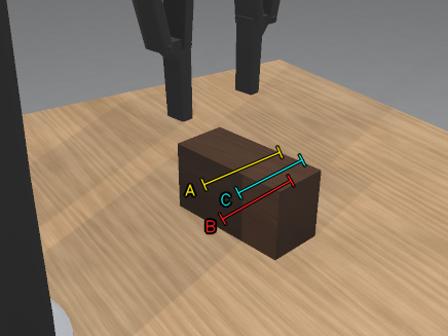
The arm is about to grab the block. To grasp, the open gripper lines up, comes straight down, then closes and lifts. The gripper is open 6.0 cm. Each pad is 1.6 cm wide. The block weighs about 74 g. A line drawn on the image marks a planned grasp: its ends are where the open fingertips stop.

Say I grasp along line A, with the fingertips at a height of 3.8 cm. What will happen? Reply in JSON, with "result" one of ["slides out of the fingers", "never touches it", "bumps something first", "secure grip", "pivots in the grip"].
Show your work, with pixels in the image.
Open fingertips: (204, 184) and (279, 152)
Way in: clear.
The fingers overlap it by 0.6 cm from their tips.
Width at the pads: 3.4 cm
Once gripped, the pads press on it head-on.
Weight: about 74 g
Center of mass: (245, 189), 0.2 cm horizontally from the middle of where it's gripped
The pads can hold that.
Answer: {"result": "secure grip"}
